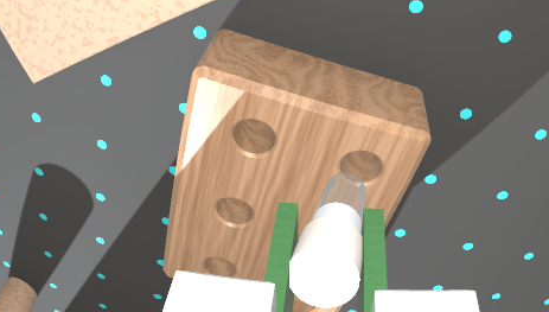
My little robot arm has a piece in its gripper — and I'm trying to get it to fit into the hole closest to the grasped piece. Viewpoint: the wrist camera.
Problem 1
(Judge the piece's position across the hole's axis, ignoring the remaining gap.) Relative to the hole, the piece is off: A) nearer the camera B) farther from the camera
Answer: A
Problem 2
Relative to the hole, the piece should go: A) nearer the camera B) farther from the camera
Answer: B
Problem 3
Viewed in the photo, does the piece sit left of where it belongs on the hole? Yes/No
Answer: Yes
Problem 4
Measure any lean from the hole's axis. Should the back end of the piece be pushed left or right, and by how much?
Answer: Right, 3.8°
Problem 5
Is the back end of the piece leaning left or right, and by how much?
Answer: Left, 3.8°
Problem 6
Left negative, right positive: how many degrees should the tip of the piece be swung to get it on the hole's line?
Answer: -3.8°
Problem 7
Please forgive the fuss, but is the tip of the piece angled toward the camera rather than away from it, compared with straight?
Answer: No
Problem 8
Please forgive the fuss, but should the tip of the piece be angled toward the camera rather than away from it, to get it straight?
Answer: Yes
